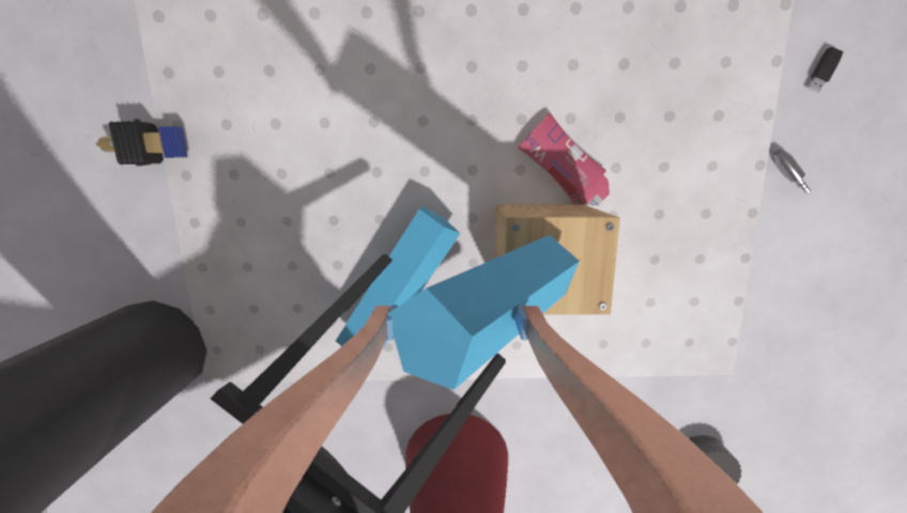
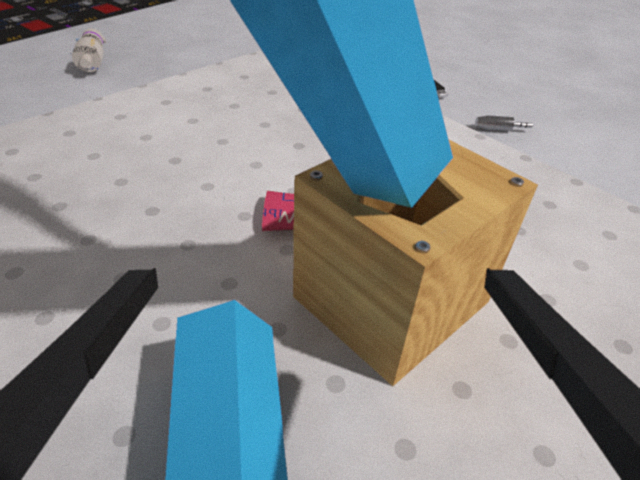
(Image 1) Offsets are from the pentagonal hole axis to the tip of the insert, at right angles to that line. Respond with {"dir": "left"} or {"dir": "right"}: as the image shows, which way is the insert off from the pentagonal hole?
{"dir": "left"}

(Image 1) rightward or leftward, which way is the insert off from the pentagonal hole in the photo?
leftward

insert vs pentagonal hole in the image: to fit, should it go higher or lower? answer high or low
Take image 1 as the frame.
low

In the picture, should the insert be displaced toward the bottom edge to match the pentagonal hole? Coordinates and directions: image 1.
Yes

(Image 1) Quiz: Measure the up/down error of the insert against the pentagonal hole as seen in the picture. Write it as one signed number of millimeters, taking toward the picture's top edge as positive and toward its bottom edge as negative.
+4.2 mm

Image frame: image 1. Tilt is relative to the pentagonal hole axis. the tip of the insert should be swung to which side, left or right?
left

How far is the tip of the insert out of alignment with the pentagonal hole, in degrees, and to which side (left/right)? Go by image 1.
33 degrees, right
